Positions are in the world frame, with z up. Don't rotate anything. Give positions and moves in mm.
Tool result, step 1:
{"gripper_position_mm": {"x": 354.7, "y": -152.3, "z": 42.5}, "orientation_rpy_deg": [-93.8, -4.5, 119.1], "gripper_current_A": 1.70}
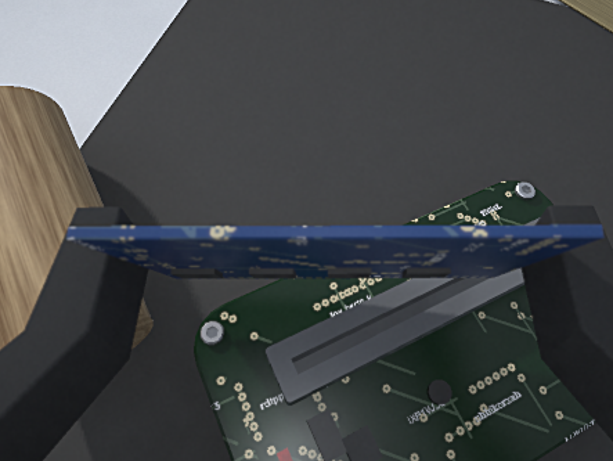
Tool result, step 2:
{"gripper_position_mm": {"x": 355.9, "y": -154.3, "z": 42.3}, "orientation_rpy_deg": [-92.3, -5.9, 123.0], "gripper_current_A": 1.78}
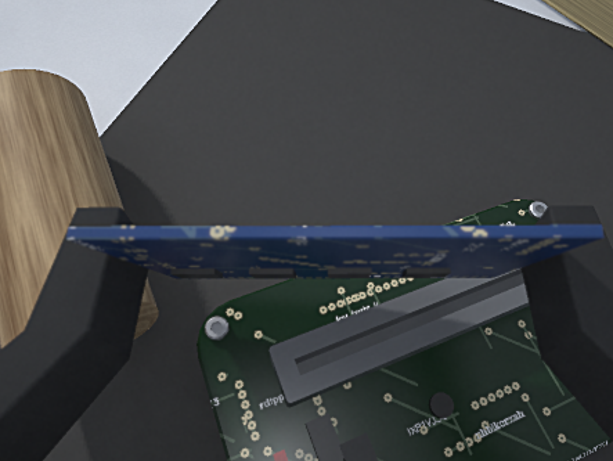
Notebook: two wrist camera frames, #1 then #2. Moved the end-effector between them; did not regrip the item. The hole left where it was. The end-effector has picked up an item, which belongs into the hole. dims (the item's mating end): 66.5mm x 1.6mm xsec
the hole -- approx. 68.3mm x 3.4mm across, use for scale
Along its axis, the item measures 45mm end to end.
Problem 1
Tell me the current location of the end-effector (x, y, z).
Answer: {"x": 355.9, "y": -154.3, "z": 42.3}
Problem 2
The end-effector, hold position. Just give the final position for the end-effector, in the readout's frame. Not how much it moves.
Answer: {"x": 355.9, "y": -154.3, "z": 42.3}
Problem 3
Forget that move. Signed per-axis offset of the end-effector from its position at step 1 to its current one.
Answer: {"x": 1.2, "y": -2.0, "z": -0.2}
